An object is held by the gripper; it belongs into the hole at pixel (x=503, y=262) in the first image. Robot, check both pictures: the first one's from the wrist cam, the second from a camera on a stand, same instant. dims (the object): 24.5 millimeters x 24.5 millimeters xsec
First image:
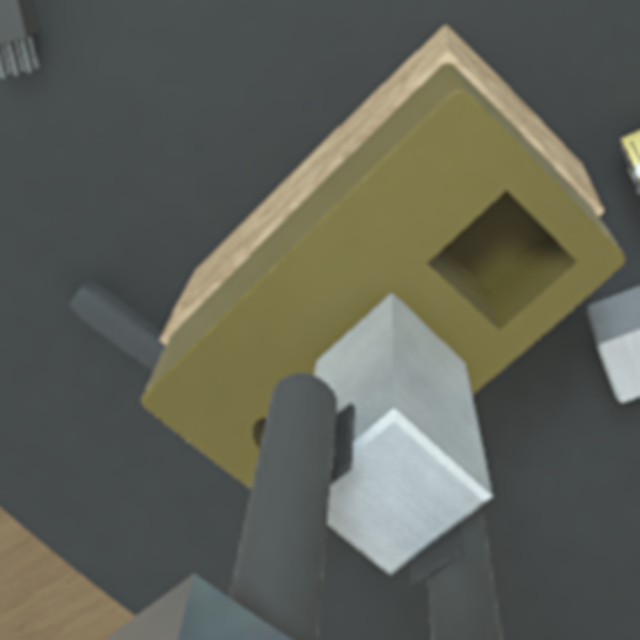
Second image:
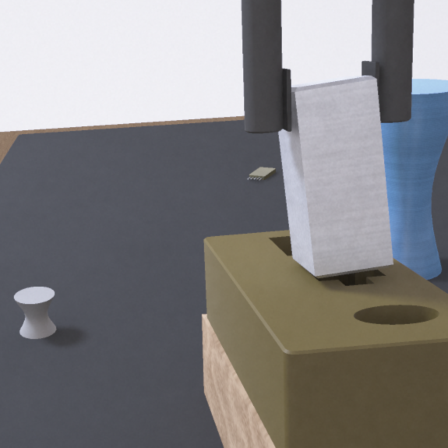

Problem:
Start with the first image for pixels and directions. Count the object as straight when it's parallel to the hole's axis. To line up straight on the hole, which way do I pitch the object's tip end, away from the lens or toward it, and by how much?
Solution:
Toward the lens, 6°
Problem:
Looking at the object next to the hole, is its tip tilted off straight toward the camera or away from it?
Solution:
Its tip is tilted off away from the camera.
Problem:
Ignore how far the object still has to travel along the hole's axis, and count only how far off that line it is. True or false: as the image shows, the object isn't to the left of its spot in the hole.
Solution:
False
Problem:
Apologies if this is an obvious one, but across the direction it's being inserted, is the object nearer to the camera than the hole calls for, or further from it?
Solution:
further
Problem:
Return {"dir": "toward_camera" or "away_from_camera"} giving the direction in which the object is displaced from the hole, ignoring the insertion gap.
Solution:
{"dir": "away_from_camera"}
